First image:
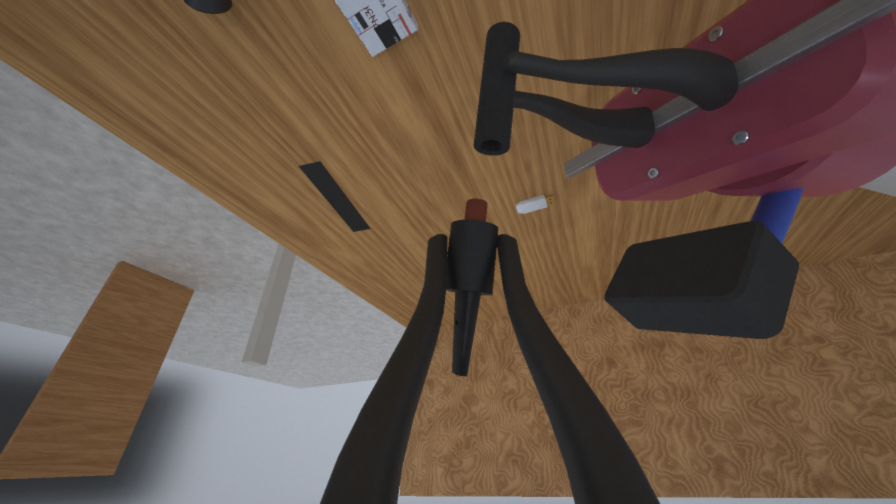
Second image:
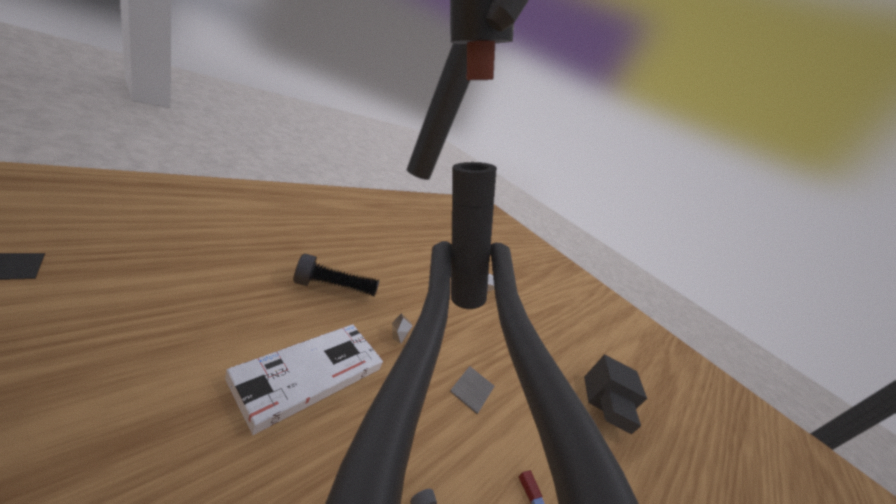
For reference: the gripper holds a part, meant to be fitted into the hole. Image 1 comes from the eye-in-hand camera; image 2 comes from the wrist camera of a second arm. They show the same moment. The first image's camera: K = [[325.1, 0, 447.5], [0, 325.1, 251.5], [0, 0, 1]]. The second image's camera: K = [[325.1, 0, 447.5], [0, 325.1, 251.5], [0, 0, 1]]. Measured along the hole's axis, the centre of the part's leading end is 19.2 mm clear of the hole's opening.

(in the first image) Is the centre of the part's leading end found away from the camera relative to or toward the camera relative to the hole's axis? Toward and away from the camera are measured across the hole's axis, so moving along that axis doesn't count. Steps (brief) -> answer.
The first image: leading end at (477,202), hole at (491,146)
The second image: leading end at (480,80), hole at (474,166)
Let g be the gap along the axis, d the offset away from the first image's camera, and s the offset to the right in the first image
s ≈ -2.5 mm
In the first image it looks 15.6 mm out along the axis: 0.86 g + 0.51 d + 0.01 s = 15.6
In the second image it looks 0.4 mm across the axis (right is positive): -0.88 d + 0.47 s = 0.4
Solving: g = 19.2 mm, d = -1.8 mm
=> toward
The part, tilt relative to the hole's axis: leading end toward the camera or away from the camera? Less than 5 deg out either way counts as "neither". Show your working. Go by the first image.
If it were straight, the part would be seen about 69° from end-on
It's seen about 70° from end-on
Its tail end leans 70 - 69 = 1° away from the camera, so its leading end points toward the camera
=> neither
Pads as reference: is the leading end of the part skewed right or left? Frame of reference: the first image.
right
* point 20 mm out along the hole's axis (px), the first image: (485,207)
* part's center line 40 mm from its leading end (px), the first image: (462,344)
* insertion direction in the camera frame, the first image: [0.12, -0.97, 0.21]
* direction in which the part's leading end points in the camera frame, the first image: [0.11, -0.98, 0.18]
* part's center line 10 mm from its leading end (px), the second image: (481,27)
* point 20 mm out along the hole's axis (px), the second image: (478,75)
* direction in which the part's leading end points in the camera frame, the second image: [0.01, 0.87, 0.49]
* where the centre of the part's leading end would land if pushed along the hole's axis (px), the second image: (476,164)
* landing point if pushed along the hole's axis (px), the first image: (483,142)
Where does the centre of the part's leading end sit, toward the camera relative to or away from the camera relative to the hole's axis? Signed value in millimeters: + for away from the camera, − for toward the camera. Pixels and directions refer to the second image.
3.1
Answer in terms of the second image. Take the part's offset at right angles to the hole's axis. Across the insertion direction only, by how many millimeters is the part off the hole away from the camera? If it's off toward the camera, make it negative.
+3.1 mm
